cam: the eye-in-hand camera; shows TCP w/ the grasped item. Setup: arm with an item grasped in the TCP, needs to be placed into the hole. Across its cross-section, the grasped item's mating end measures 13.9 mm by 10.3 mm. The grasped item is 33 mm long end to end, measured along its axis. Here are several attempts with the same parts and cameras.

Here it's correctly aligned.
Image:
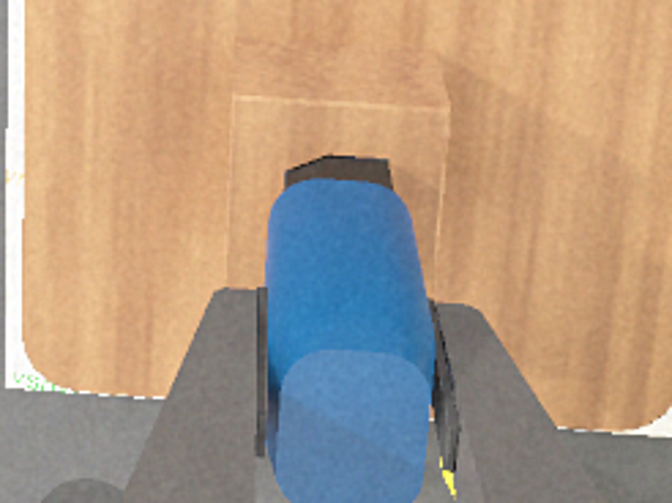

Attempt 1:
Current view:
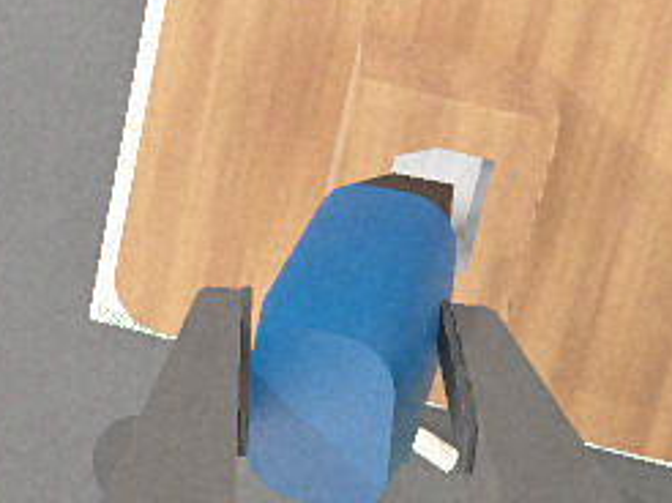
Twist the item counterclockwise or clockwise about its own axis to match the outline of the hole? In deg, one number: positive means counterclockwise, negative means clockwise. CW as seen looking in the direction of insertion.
-8.0
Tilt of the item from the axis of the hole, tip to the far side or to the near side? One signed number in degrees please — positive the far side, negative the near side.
3.6
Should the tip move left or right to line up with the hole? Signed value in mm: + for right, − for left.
3.7
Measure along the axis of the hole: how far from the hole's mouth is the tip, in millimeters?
11.6 mm

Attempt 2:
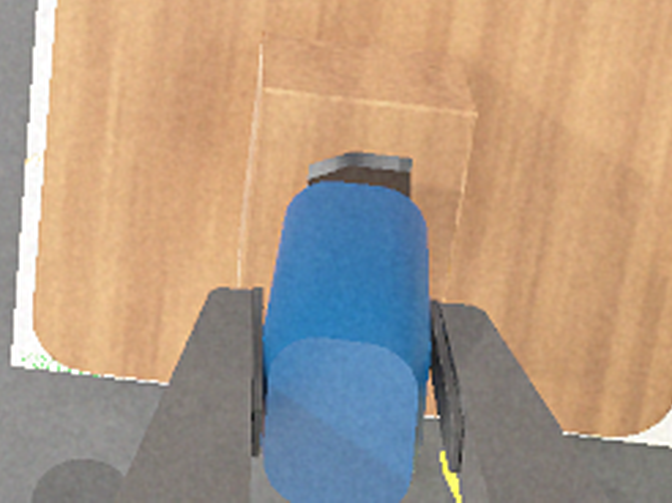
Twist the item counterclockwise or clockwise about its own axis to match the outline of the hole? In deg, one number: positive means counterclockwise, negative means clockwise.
-3.2
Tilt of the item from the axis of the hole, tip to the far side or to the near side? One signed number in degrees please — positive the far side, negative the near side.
3.4
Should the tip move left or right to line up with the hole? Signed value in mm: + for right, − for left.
0.0
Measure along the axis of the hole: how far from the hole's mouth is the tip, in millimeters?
2.9 mm

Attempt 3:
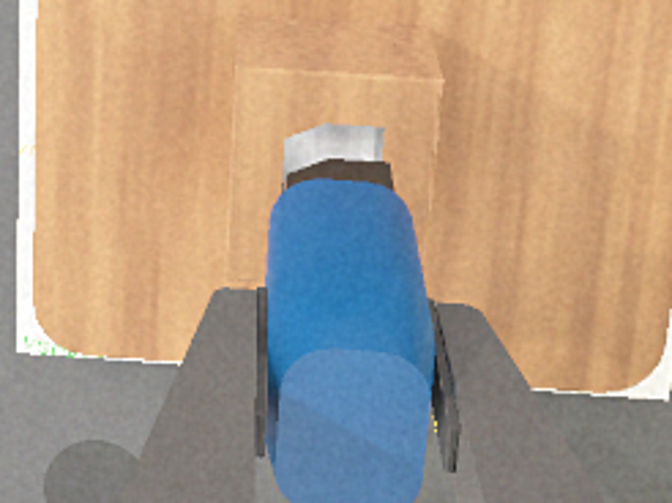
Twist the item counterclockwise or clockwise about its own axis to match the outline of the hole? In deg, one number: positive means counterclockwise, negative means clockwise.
0.0
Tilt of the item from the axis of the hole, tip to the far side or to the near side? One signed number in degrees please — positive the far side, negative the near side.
0.2
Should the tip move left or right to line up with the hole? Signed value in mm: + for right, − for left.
0.0
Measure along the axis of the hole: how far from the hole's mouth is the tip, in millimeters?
7.6 mm

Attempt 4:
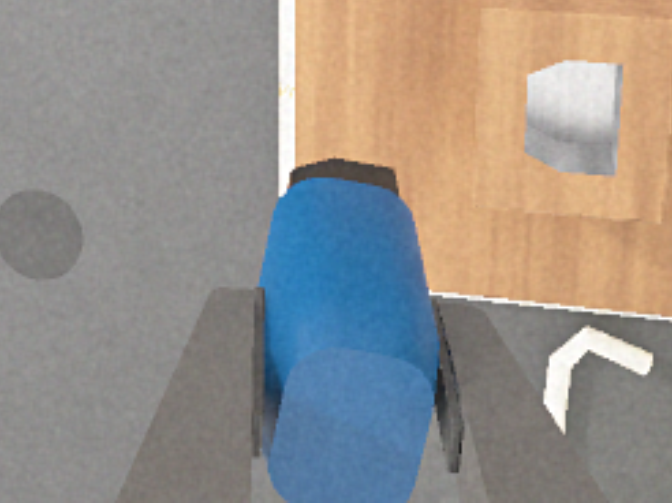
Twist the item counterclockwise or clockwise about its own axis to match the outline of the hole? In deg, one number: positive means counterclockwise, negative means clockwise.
10.5
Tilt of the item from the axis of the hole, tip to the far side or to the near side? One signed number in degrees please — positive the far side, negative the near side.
0.3
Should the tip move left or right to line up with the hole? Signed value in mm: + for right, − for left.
25.1
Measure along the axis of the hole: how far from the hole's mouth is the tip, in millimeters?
26.0 mm

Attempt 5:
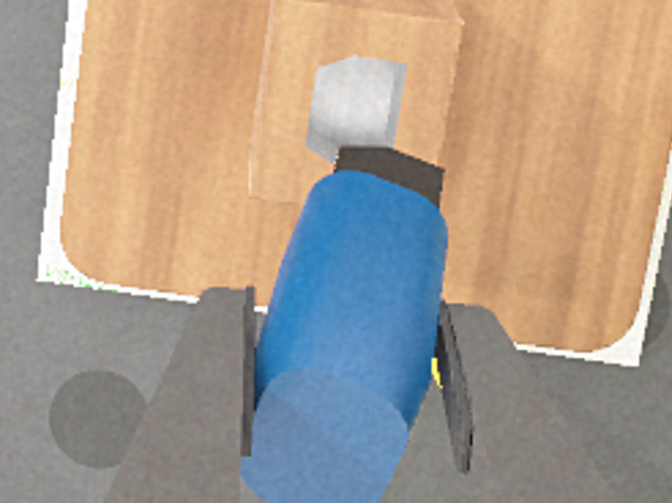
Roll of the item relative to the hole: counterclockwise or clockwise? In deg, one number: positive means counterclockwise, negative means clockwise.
-10.4
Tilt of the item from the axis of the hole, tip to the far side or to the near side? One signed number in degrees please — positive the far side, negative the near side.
-9.4
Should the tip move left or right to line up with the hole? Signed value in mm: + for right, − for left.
-0.1
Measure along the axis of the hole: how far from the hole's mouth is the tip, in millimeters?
24.7 mm

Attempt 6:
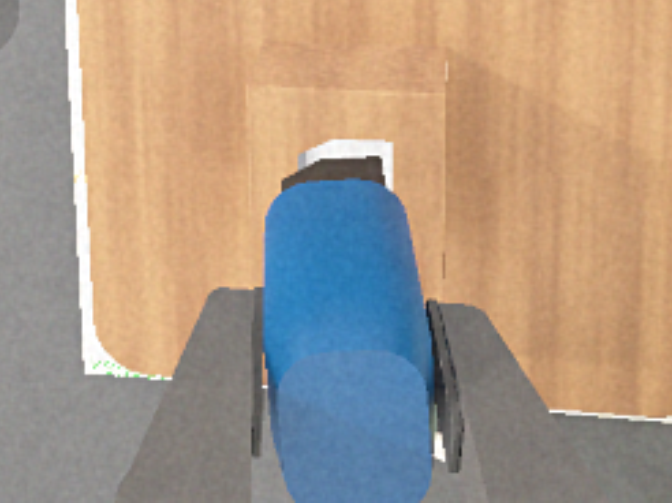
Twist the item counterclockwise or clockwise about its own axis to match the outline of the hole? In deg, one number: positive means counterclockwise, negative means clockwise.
-3.1
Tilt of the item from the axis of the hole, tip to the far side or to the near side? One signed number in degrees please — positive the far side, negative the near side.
-1.6
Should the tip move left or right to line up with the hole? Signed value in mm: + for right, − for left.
0.7
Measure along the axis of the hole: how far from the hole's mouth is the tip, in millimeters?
13.2 mm
